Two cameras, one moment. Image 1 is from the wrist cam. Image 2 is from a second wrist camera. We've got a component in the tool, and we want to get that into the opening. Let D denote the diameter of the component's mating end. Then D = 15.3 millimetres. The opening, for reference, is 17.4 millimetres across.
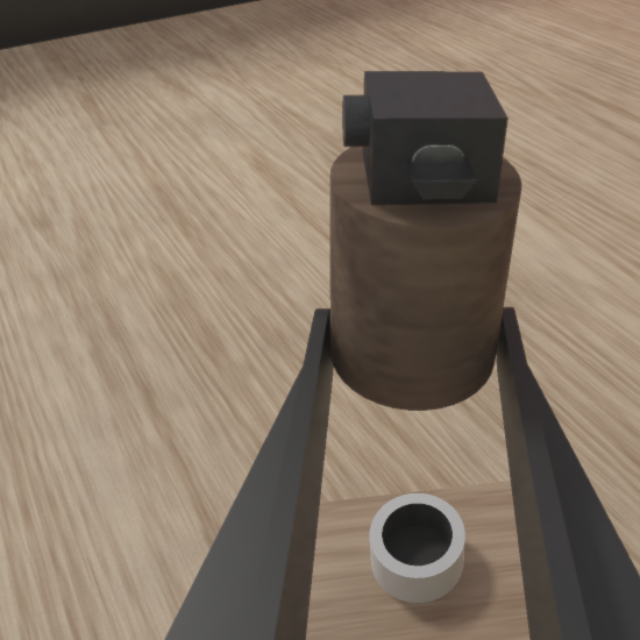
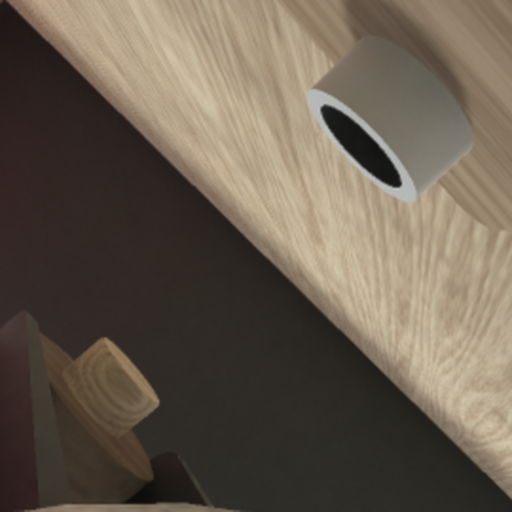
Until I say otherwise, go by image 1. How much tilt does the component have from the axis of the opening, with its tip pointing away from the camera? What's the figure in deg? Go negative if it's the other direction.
0
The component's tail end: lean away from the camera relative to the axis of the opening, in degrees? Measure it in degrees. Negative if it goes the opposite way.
0
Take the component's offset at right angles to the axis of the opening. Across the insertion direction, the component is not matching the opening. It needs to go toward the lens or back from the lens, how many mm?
Toward the lens, 2 mm.
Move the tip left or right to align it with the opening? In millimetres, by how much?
right, 1 mm
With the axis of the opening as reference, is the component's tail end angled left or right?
right
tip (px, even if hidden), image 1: [410, 382]
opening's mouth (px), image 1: [417, 533]
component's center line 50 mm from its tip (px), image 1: [426, 175]
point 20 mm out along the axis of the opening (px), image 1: [416, 479]
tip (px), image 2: [131, 370]
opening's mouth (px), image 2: [360, 146]
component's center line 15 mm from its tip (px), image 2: [66, 424]
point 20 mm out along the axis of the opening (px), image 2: [261, 241]
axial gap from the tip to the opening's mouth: 50 mm
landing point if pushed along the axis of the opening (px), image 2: [361, 152]
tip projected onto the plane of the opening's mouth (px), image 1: [412, 527]
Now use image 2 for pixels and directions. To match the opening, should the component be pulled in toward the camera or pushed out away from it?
Pulled in
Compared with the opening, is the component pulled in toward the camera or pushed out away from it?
Pushed out
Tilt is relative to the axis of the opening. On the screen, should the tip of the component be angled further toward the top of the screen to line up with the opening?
Yes
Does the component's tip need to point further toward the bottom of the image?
No
